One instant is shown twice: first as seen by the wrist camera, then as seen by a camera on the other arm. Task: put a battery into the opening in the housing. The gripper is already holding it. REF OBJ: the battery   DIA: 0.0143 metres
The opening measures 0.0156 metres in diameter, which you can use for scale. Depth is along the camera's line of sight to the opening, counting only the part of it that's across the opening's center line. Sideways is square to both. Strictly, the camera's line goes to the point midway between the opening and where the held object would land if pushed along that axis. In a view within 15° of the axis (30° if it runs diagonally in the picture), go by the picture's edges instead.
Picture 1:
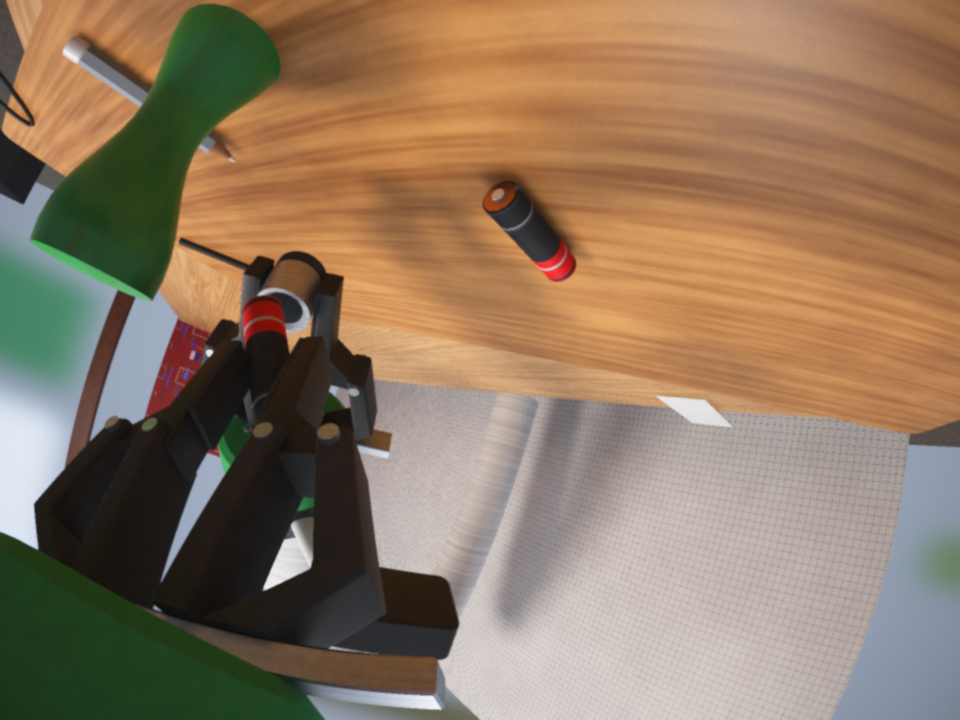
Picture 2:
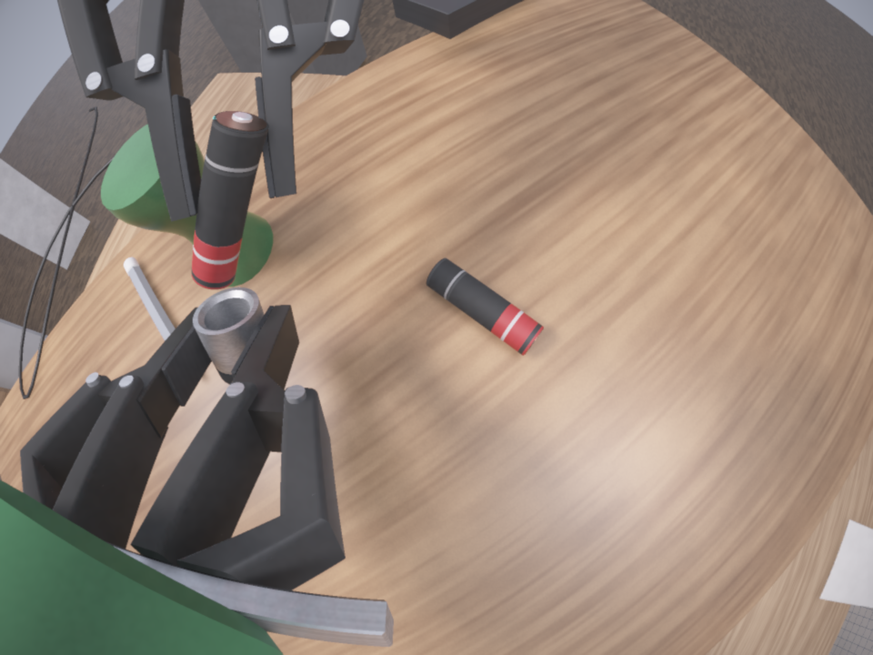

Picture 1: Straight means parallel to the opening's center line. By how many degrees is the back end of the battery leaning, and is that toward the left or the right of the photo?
25°, toward the right.
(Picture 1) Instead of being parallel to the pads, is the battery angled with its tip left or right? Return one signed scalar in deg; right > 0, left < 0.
-22
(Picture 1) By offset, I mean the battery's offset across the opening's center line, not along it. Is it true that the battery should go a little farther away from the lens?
Yes
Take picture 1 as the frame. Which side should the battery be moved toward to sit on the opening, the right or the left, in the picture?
right
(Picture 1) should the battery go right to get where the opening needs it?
yes
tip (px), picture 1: [262, 309]
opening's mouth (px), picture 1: [282, 311]
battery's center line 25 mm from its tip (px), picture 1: [269, 366]
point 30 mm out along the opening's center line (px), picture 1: [252, 373]
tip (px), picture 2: [213, 274]
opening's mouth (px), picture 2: [225, 309]
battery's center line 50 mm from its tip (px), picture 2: [241, 120]
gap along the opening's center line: 8.1 mm
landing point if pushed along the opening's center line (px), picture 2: [221, 295]
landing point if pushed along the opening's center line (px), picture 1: [270, 294]
